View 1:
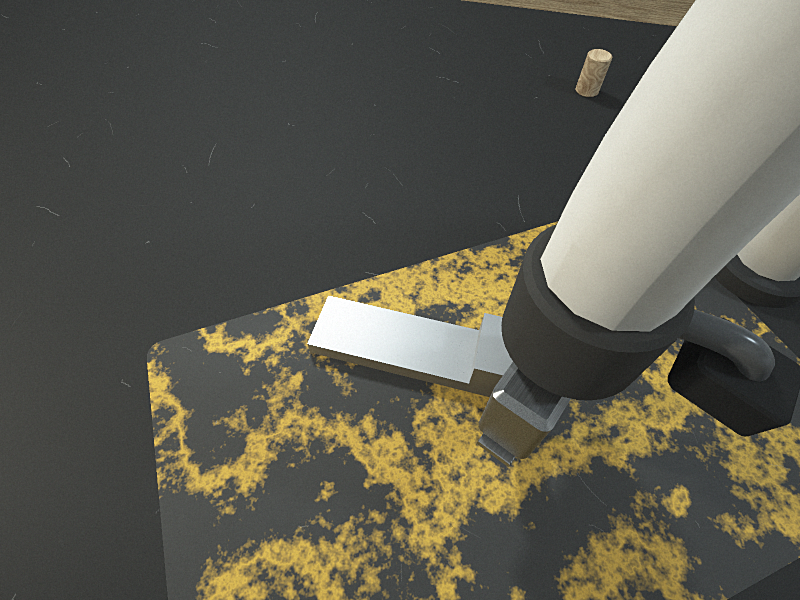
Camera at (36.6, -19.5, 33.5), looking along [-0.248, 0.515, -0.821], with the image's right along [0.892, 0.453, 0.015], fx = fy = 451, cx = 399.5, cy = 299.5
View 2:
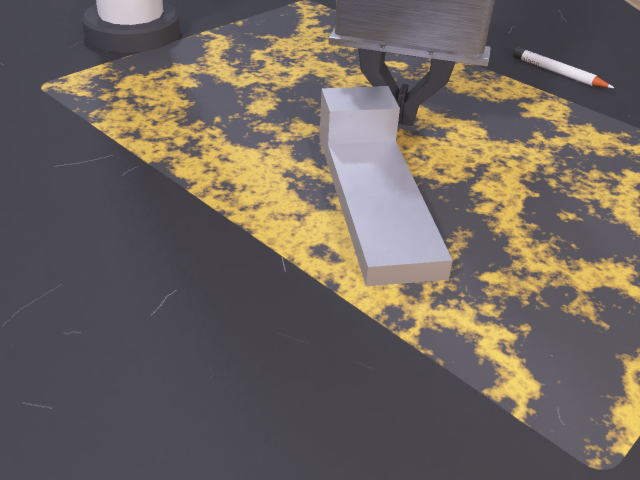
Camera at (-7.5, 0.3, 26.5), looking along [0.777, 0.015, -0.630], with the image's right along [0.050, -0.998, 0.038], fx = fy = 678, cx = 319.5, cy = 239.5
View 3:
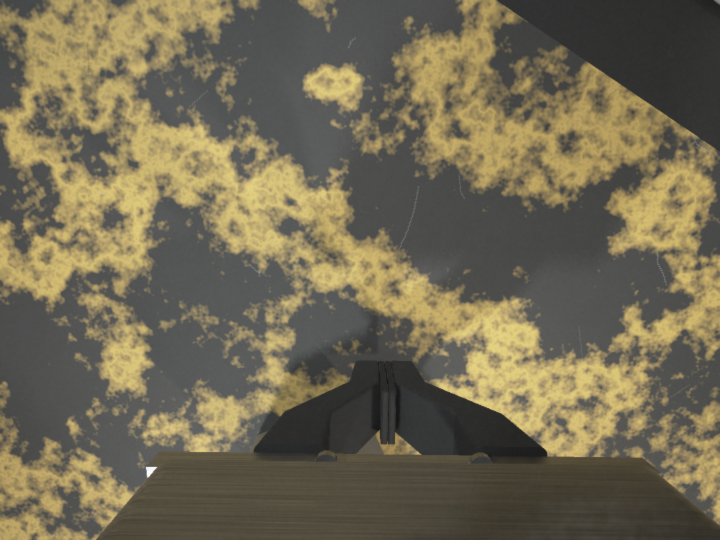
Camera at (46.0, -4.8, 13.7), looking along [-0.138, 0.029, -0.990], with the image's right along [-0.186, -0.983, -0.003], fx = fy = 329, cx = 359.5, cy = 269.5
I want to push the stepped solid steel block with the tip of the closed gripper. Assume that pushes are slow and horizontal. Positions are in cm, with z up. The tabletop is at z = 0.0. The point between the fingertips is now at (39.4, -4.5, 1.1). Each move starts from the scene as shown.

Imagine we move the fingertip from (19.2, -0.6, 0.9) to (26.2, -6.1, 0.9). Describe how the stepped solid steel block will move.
It slides, and turns counterclockwise by about 25° (seen from above).

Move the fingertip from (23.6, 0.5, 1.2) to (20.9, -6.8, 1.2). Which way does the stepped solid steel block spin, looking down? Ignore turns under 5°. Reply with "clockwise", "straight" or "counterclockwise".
counterclockwise

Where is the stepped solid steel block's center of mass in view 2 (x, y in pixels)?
(371, 168)

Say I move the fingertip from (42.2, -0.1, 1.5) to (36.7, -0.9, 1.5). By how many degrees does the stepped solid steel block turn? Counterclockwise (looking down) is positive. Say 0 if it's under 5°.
0

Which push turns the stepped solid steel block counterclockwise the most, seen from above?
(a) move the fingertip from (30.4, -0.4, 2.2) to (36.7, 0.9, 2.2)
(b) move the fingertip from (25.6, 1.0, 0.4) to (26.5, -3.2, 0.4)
(b)

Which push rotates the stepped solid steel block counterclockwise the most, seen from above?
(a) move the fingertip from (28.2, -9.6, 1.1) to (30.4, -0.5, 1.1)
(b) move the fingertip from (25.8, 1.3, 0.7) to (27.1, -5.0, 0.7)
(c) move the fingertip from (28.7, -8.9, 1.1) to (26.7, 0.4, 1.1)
(b)
